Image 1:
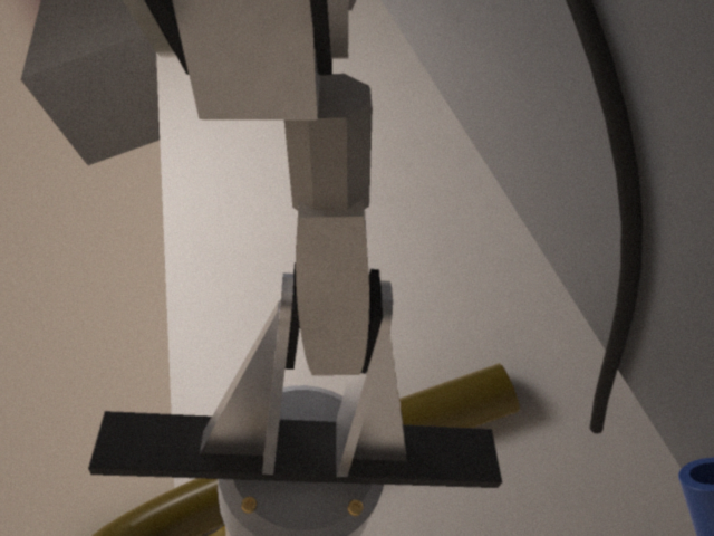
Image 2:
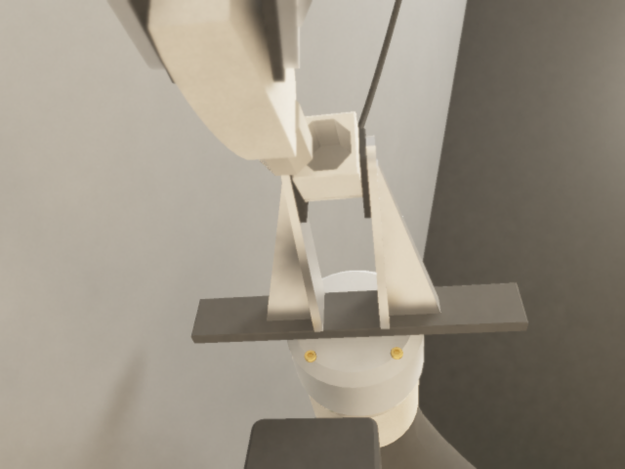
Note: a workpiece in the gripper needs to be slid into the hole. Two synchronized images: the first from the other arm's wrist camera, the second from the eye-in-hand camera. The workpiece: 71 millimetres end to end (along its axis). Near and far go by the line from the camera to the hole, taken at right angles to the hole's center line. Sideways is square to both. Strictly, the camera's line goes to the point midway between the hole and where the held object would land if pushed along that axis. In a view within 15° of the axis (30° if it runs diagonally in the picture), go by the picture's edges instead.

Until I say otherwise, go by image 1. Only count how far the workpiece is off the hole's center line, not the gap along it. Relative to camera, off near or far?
Near
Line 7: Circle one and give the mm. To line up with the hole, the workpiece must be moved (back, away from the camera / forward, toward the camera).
Back, away from the camera, 2 mm
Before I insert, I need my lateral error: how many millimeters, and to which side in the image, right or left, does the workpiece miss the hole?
10 mm, right
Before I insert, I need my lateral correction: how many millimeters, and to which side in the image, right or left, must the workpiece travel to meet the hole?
10 mm, left
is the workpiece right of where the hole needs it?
yes
